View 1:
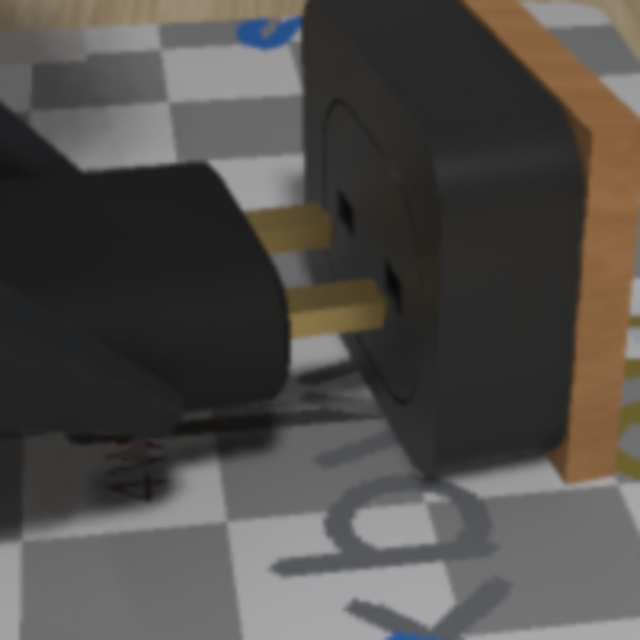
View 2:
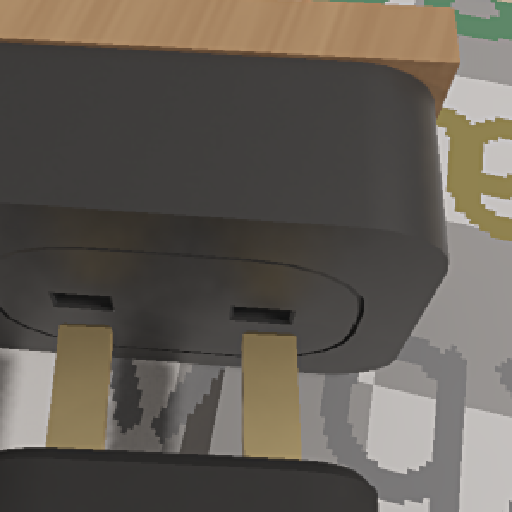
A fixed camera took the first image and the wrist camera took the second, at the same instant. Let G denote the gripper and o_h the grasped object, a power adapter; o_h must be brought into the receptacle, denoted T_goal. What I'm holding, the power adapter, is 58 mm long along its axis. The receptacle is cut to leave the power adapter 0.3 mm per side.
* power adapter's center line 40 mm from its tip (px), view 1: (70, 295)
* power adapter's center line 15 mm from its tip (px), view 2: (172, 466)
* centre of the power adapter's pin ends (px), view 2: (177, 332)
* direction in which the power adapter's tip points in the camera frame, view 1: [0.93, -0.12, 0.34]
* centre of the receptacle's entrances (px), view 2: (171, 308)
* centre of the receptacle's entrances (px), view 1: (368, 249)

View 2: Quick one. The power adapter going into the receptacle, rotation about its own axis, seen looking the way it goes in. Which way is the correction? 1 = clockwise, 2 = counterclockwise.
2

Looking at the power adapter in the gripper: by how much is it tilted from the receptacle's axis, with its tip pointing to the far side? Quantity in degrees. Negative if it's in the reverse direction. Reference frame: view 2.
3.7

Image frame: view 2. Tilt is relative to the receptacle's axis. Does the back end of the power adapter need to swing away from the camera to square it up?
Yes
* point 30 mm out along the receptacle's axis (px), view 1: (159, 281)
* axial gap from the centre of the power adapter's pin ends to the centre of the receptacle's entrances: 2.5 mm

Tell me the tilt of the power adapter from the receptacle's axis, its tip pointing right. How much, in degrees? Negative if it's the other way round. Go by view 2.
-2.4

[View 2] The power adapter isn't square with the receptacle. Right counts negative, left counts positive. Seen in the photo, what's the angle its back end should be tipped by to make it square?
2.4°
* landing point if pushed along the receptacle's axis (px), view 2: (178, 312)
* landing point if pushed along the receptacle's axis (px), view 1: (370, 259)
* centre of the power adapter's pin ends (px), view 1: (353, 261)

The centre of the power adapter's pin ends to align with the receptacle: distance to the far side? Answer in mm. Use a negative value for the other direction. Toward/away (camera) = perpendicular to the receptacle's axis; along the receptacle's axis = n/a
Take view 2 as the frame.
-1.0

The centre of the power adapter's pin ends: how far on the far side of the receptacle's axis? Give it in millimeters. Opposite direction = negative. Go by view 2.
1.0

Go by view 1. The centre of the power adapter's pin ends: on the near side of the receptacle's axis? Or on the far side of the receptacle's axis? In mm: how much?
near side, 0.2 mm
